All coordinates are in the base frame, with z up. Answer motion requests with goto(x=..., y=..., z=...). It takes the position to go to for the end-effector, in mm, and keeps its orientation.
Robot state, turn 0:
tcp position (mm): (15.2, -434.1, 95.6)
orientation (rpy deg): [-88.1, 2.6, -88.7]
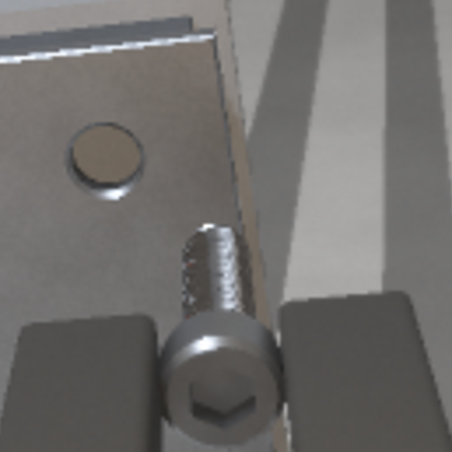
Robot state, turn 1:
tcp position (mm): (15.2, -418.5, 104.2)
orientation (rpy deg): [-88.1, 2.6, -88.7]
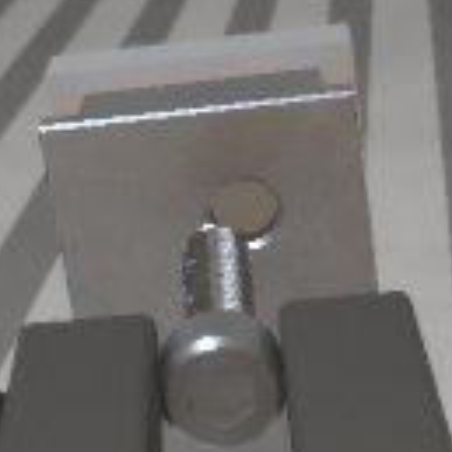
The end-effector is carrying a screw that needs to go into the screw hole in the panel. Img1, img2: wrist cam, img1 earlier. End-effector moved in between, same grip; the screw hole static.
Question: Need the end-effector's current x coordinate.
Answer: 15.2 mm
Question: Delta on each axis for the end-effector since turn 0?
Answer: (0.0, 15.6, 8.6)
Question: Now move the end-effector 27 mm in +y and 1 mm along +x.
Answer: goto(x=16.2, y=-391.5, z=104.2)
